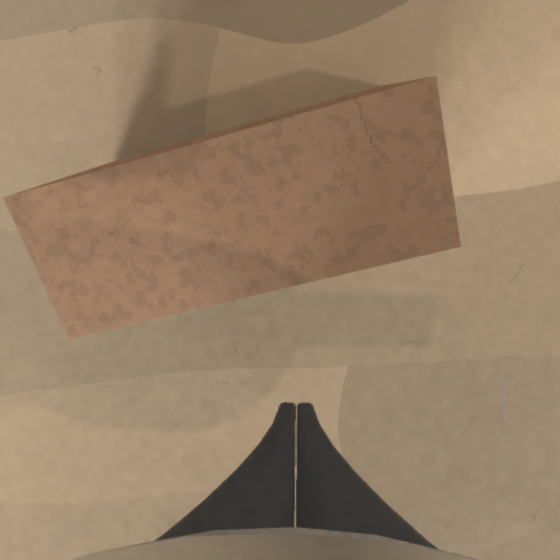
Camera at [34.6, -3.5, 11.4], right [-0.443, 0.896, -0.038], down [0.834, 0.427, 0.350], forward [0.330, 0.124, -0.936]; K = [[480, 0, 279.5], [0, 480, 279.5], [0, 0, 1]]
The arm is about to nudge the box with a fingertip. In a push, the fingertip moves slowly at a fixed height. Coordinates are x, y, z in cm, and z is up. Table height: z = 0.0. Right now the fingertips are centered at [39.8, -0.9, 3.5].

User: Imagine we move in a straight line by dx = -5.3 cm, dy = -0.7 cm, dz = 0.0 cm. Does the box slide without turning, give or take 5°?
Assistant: No.
